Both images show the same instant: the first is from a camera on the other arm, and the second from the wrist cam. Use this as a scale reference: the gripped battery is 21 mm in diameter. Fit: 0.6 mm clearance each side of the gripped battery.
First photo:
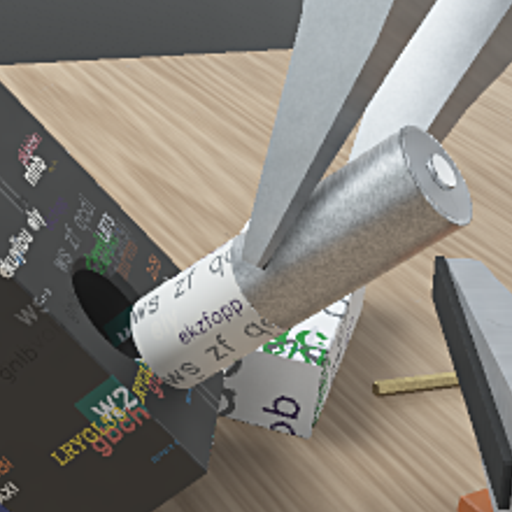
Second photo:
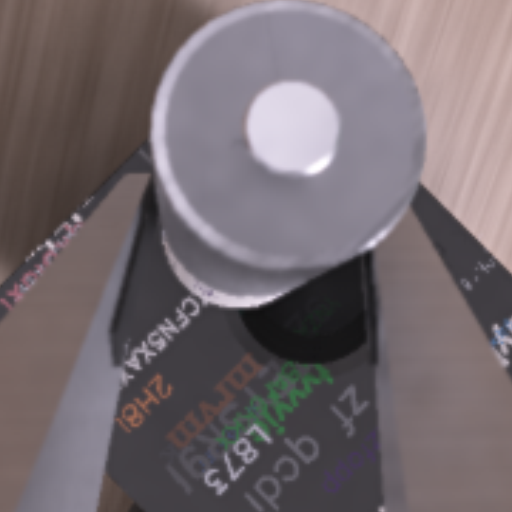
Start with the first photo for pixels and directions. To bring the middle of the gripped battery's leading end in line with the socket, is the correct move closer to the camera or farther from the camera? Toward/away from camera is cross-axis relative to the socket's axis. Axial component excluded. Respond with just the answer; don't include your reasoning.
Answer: Closer
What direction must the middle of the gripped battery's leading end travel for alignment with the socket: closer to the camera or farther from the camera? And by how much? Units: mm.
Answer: Closer, 5 mm
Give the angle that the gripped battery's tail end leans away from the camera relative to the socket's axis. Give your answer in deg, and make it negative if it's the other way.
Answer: -10.6
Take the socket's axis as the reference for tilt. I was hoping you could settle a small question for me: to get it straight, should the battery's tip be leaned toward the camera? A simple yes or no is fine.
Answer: Yes
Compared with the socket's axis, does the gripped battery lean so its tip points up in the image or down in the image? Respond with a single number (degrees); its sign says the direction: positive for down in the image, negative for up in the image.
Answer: -4.0
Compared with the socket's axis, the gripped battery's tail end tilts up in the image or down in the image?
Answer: Down
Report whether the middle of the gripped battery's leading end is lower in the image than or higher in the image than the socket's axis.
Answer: Lower
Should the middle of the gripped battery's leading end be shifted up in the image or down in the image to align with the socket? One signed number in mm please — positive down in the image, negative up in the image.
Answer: -12
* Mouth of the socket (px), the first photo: (116, 308)
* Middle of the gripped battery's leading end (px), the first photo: (166, 342)
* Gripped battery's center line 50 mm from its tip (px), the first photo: (352, 227)
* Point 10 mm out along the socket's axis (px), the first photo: (152, 280)
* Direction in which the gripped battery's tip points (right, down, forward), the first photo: [-0.70, 0.49, 0.51]
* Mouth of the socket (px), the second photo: (311, 287)
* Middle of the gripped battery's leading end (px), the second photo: (239, 231)
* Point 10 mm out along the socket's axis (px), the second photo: (311, 294)
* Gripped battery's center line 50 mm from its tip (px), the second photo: (268, 173)
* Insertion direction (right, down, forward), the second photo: [0.00, 0.07, 1.00]
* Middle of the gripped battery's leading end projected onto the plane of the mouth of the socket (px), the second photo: (240, 230)
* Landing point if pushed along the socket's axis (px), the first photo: (159, 348)
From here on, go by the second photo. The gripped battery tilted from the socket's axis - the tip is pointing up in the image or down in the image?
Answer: Down
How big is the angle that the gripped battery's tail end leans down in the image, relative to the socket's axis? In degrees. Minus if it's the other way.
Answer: -8.5
